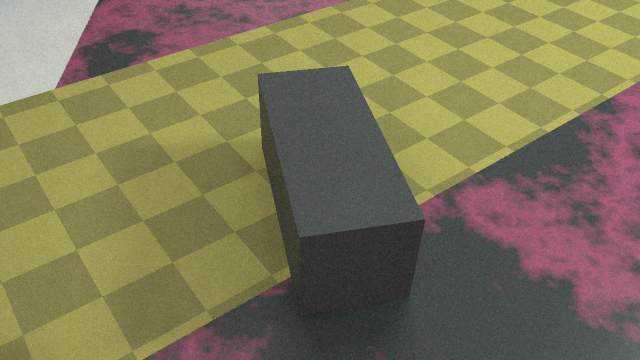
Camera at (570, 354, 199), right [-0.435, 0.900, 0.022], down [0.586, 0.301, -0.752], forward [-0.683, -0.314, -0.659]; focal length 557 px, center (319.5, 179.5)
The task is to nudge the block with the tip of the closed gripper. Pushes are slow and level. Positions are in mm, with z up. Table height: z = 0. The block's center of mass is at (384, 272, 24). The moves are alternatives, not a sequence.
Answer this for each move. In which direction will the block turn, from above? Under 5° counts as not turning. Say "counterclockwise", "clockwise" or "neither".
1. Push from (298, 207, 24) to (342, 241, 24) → neither
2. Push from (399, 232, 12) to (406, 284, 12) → counterclockwise
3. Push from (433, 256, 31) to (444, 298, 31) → counterclockwise
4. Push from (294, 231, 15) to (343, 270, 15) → clockwise
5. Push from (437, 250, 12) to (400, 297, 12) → counterclockwise
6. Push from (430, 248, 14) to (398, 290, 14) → counterclockwise
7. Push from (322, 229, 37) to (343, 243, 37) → neither
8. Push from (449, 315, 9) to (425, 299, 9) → neither
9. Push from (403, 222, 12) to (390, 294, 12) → counterclockwise
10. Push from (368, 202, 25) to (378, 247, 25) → clockwise
